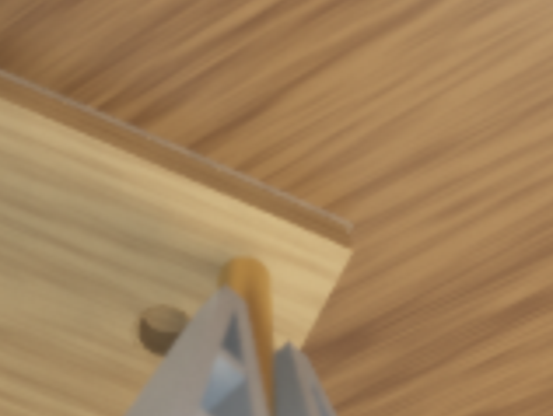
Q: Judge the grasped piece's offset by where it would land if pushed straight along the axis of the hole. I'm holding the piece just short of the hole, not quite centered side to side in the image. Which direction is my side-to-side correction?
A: Leftward.
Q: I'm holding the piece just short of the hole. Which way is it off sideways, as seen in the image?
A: Right.
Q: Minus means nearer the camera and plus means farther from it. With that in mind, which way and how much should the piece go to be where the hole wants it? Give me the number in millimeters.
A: +11.1 mm
